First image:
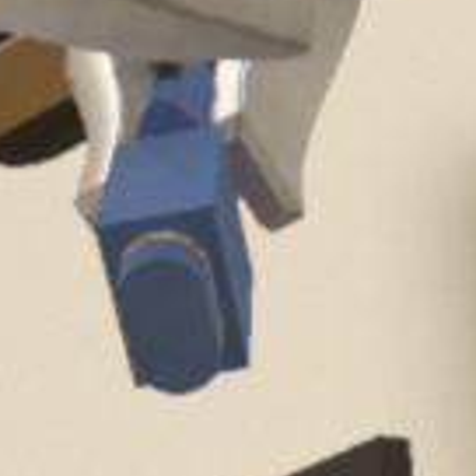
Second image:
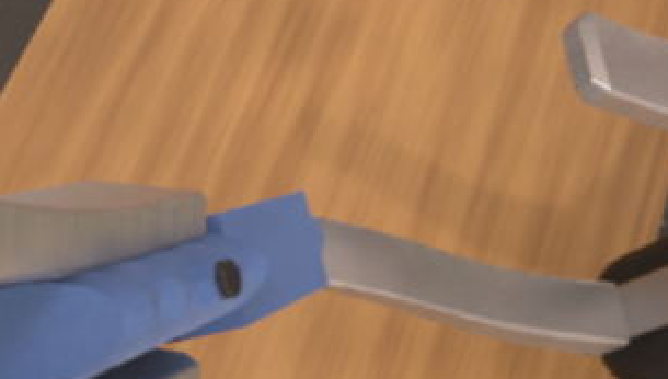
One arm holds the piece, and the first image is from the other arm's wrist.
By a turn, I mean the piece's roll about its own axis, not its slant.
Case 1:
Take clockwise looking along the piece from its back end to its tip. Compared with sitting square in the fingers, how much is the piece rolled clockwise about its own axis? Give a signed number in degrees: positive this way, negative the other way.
-19
